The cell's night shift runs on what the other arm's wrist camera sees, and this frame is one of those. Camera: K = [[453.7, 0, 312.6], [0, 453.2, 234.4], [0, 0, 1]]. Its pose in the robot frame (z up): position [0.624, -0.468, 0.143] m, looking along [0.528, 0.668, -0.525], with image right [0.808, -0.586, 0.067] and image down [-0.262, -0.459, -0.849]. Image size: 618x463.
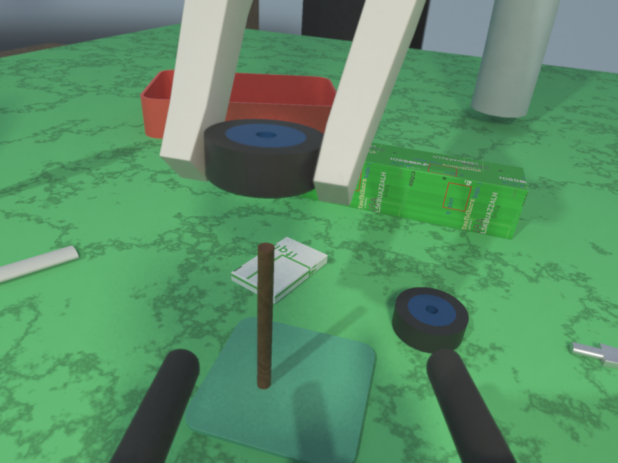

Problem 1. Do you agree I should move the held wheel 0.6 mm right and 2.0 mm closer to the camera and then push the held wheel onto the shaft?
Not yet. That move goes the wrong way. Tilt the held wheel's back end 3° closer to the camera, pivoting on its leading end. Move the held wheel 0.6 mm right and 2.0 mm farther from the camera. Then guide it straight on.
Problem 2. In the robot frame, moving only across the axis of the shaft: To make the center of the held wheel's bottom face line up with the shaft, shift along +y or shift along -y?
+y
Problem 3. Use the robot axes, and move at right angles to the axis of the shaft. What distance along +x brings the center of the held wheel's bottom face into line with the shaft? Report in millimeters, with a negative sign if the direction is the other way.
1.6
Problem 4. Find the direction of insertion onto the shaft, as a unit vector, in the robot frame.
[0.00, 0.00, -1.00]
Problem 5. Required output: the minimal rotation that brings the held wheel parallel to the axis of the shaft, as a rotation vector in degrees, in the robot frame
[2, -3, 0]
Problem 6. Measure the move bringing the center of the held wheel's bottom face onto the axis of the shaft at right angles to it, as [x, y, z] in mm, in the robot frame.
[1.6, 1.4, 0.0]
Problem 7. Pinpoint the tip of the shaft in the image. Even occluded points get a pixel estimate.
(266, 247)
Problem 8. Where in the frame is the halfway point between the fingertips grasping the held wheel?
(256, 181)
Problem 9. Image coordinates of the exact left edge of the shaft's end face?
(257, 247)
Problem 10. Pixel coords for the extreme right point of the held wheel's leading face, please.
(322, 178)
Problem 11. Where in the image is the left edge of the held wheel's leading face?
(205, 173)
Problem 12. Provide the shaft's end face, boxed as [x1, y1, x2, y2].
[257, 242, 274, 251]
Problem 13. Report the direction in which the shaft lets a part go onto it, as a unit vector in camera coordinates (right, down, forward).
[-0.07, 0.85, 0.52]
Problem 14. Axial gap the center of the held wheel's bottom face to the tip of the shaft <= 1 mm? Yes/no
No
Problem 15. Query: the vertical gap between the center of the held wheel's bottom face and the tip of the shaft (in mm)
24.9
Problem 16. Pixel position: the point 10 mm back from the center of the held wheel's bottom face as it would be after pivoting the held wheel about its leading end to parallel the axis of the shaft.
(265, 141)
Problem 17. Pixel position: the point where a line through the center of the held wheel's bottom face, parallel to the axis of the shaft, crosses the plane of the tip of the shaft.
(264, 250)
